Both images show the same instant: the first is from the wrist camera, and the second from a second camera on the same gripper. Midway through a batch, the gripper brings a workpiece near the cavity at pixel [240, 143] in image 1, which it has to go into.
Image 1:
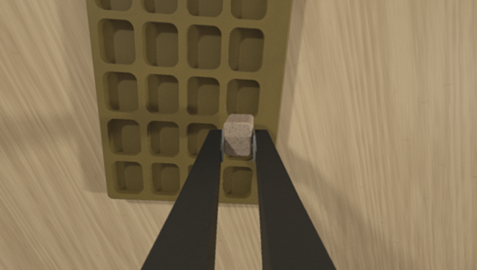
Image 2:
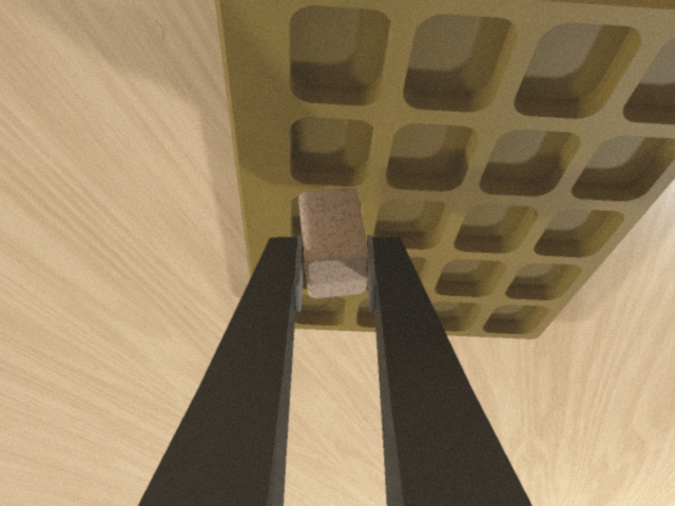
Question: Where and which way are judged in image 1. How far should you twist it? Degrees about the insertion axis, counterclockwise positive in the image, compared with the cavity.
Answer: -4
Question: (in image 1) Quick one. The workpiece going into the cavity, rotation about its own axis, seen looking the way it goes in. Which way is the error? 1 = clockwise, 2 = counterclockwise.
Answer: 2
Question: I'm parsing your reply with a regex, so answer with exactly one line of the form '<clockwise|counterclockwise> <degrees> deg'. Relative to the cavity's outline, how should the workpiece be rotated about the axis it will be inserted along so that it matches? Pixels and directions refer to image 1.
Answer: clockwise 4 deg
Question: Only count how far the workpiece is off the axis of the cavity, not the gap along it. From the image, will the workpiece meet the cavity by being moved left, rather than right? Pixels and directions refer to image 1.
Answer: Yes
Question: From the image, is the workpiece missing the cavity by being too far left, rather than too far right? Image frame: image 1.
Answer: No
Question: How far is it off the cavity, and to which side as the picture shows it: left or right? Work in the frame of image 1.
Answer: 1.6 mm to the right
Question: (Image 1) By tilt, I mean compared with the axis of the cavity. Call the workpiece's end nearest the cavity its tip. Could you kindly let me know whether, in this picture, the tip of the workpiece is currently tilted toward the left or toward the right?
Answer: The tip is tilted toward the right.
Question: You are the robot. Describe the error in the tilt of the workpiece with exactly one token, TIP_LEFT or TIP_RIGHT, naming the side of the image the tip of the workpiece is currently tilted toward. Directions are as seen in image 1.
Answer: TIP_RIGHT
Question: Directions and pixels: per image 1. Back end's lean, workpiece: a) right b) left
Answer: b
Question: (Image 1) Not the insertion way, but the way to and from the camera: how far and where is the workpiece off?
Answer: 12.0 mm too close to the camera
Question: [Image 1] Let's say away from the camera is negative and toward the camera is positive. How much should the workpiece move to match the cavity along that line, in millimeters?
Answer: -12.0 mm
